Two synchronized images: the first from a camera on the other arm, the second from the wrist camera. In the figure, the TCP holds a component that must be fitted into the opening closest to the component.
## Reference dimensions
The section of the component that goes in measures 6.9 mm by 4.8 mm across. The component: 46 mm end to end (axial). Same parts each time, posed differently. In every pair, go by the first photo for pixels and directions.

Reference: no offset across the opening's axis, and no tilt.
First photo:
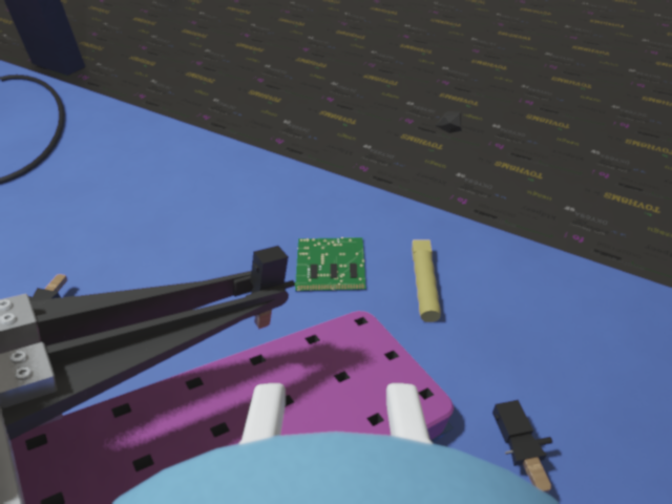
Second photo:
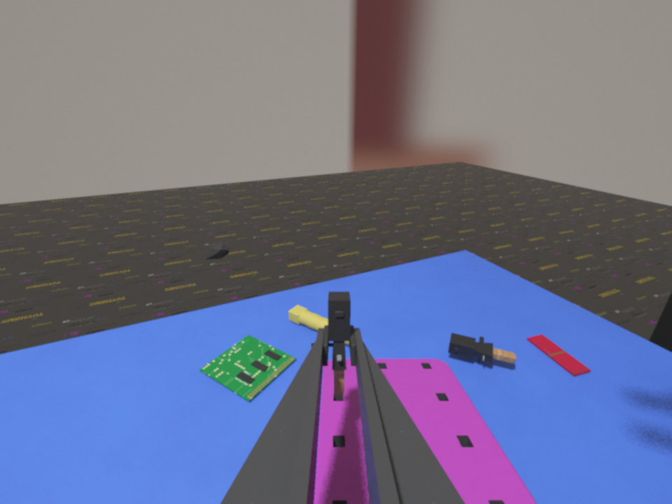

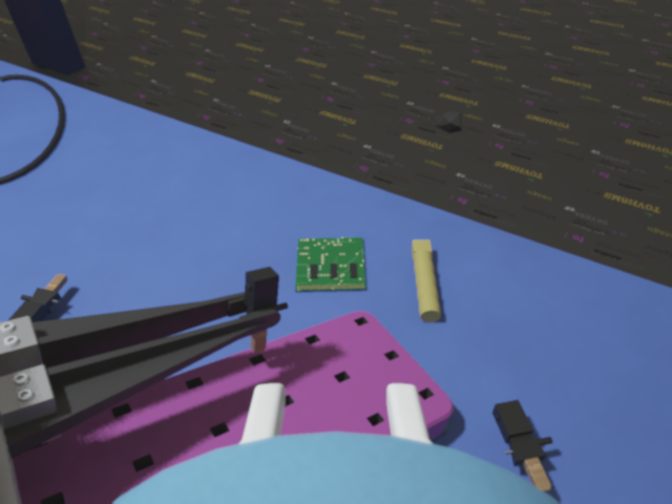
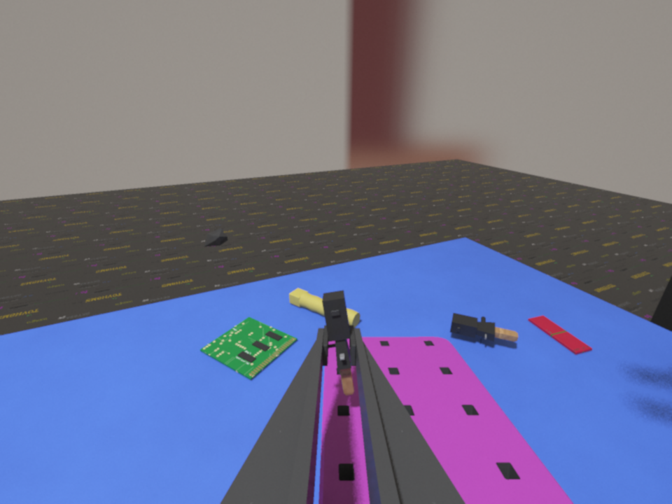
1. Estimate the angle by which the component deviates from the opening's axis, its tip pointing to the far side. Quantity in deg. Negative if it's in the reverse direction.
-8.8
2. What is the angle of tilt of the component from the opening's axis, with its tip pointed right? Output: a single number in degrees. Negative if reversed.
3.0
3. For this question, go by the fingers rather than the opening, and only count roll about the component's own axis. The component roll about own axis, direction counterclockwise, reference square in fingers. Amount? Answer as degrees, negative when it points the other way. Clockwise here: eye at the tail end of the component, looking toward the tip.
-0.2
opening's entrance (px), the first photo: [257, 359]
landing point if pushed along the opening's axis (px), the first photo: [256, 364]
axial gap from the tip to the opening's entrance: 11 mm
